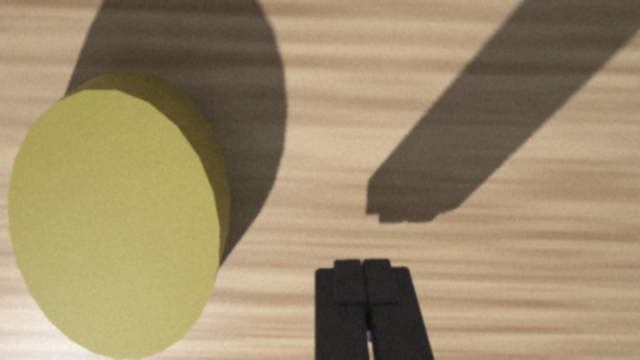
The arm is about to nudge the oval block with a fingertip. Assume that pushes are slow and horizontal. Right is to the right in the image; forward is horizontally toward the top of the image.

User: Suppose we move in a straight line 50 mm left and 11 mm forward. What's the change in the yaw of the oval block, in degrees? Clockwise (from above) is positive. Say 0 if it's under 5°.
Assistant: 0

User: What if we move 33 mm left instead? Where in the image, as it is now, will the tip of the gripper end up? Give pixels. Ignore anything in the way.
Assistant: [235, 279]

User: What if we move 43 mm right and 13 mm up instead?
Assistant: [549, 313]
